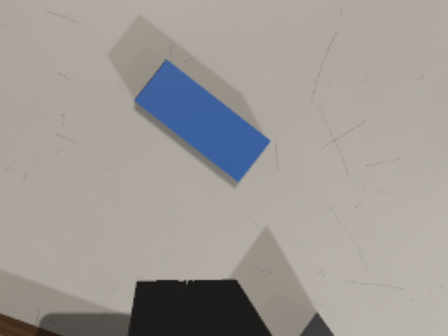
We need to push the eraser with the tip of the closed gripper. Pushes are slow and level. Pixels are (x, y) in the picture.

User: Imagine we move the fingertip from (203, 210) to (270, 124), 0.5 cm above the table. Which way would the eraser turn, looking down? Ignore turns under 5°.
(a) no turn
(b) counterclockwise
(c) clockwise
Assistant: b
